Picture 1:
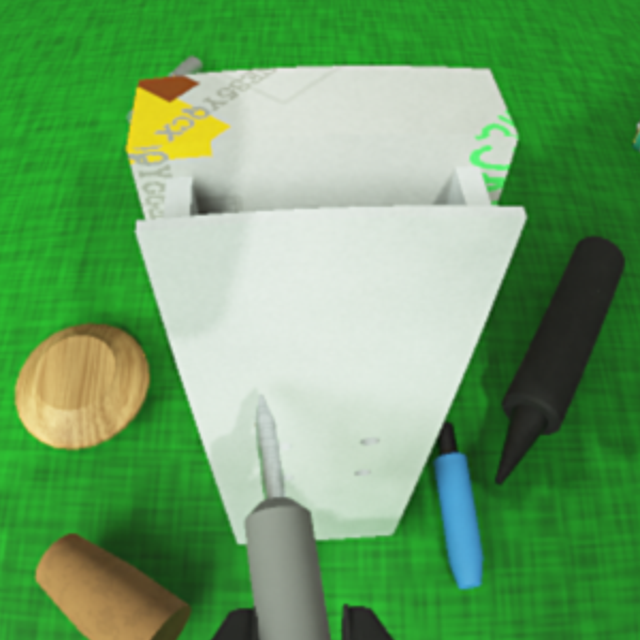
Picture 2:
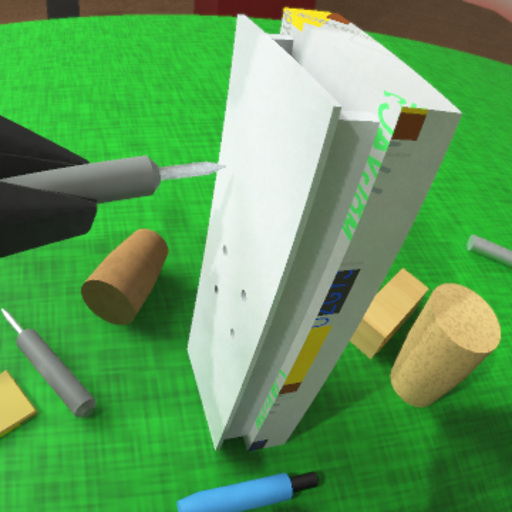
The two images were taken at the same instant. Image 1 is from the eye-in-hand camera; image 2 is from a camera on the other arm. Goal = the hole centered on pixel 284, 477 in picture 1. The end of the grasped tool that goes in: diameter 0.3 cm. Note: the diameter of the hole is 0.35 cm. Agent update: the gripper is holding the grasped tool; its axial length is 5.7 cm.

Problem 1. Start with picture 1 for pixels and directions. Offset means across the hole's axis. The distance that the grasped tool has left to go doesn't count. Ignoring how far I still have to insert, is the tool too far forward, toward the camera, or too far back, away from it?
It's too far forward.

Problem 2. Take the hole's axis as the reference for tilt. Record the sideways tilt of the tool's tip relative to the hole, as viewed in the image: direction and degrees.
Left, 5°

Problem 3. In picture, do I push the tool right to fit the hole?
Yes

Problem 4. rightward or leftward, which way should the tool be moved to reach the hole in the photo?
rightward

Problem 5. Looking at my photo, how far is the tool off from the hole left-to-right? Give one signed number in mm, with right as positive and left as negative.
-3.2 mm
